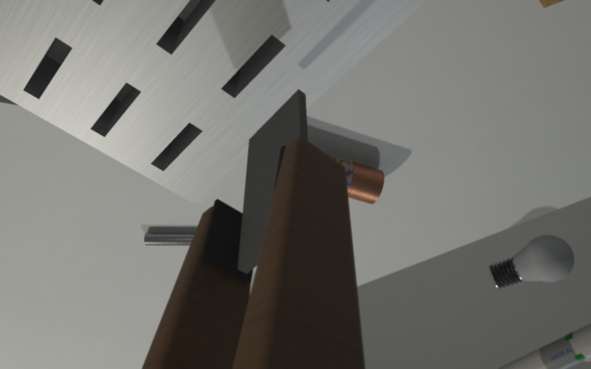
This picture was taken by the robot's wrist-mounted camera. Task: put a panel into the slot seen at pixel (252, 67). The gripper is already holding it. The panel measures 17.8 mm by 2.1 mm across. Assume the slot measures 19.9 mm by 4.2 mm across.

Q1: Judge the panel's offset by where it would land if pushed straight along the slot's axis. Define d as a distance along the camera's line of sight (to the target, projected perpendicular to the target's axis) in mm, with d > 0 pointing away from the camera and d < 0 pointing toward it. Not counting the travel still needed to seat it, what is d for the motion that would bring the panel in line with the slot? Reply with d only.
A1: -5

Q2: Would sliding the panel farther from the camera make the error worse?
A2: Yes

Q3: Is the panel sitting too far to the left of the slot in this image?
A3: No

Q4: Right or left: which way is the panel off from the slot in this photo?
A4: It's off to the right.

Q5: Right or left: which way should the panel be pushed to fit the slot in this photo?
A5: It should be pushed to the left.

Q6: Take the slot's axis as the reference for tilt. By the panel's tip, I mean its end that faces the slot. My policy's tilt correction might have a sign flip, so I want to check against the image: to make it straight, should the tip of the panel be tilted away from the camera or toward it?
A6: The tip should be tilted toward the camera.

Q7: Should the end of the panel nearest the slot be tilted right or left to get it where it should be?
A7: right

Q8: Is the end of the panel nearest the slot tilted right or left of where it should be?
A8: left

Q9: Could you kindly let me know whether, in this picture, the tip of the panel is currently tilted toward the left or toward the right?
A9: The tip is tilted toward the left.
